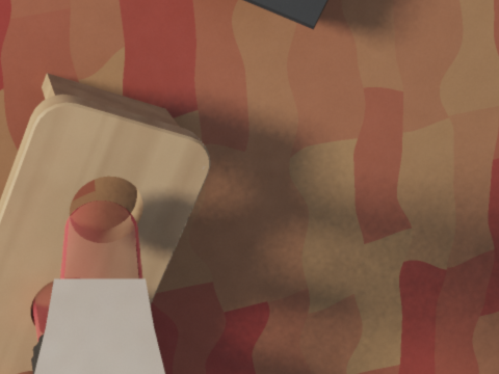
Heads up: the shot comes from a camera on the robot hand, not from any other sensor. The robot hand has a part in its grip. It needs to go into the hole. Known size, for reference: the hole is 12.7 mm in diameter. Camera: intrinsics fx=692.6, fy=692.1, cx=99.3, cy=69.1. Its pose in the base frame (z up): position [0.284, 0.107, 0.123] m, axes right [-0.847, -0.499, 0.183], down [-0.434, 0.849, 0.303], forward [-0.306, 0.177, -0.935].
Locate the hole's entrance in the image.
[106, 210]
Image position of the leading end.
[101, 229]
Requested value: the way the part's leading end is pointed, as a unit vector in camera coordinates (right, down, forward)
[0.00, -0.32, 0.95]
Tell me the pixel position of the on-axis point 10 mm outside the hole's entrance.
[118, 241]
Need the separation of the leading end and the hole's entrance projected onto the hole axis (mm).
7.3 mm
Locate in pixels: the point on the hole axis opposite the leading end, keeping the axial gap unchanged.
[115, 232]
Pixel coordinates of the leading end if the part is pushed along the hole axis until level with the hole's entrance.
[93, 207]
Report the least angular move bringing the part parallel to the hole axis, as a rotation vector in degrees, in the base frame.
[6, -9, 0]
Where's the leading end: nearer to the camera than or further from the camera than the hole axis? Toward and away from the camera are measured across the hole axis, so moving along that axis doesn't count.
nearer
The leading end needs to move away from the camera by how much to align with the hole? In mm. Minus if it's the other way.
+1.5
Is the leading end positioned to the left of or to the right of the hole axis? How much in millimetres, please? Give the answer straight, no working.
left, 1.9 mm
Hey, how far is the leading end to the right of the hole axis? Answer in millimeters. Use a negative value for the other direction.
-1.9
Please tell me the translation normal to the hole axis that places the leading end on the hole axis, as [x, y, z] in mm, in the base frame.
[-2.4, -0.5, 0.0]
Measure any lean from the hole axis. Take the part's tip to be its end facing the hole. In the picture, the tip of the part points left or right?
right
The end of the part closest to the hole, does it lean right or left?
It leans right.
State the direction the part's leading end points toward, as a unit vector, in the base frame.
[-0.15, -0.10, -0.98]
